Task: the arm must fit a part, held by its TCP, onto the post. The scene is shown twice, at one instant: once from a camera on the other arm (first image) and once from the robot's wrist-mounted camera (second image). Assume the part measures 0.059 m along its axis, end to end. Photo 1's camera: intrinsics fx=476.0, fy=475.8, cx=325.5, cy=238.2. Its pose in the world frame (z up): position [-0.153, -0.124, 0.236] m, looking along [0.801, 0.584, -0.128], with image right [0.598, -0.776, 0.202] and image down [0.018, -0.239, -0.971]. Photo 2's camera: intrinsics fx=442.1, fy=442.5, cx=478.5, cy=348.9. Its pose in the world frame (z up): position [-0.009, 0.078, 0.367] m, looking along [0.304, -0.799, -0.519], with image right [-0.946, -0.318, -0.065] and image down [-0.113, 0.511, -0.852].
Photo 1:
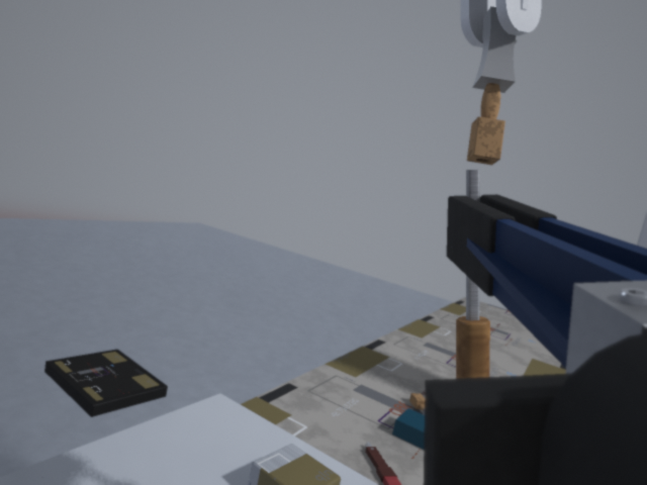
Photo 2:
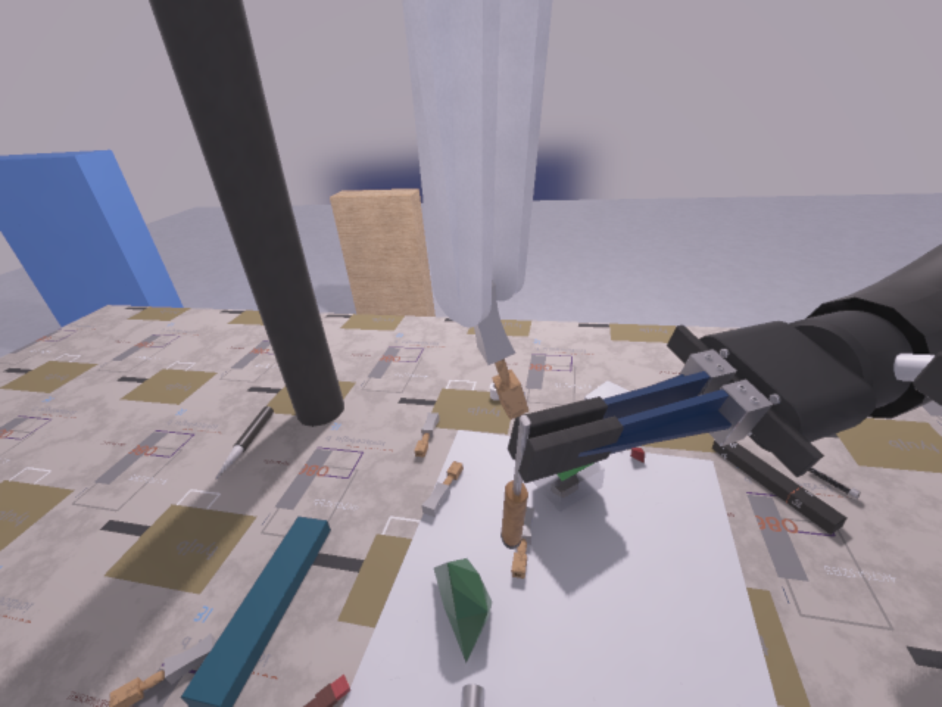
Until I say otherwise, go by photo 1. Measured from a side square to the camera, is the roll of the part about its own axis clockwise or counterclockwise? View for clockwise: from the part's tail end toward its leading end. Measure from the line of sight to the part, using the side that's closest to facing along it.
Counterclockwise
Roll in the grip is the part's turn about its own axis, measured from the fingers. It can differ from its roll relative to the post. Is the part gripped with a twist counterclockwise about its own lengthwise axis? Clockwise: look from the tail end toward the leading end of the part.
No
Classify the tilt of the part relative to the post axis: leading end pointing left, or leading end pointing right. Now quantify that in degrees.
7° left
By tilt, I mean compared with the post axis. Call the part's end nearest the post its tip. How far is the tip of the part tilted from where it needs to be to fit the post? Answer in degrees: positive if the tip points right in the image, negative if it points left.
-7°
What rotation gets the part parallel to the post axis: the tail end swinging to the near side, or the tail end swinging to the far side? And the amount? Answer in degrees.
16° to the near side
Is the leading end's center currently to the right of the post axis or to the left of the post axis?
Right
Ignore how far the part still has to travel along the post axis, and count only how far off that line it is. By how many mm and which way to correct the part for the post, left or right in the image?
3.7 mm left
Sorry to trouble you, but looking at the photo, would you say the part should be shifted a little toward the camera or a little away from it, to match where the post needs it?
toward
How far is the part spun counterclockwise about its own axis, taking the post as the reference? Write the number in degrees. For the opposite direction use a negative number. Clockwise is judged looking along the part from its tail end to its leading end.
-1
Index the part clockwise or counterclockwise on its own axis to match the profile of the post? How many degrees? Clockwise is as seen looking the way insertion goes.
1° counterclockwise
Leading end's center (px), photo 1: x=483, y=160
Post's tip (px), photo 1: x=472, y=169
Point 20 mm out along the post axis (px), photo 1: x=473, y=115
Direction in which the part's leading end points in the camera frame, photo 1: [-0.16, 0.98, -0.11]
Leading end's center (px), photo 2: x=515, y=408
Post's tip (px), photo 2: x=525, y=420
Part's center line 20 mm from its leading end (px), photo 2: x=503, y=371
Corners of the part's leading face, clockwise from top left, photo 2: x=500, y=404, x=519, y=395, x=529, y=411, x=510, y=420
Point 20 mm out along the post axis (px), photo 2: x=529, y=387
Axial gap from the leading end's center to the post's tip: 3.4 mm
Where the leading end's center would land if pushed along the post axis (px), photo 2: x=514, y=413
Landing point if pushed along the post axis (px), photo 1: x=483, y=169
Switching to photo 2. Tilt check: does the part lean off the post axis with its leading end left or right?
Right
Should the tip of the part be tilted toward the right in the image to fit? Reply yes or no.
no
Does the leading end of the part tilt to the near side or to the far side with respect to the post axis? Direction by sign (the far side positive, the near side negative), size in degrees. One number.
-4
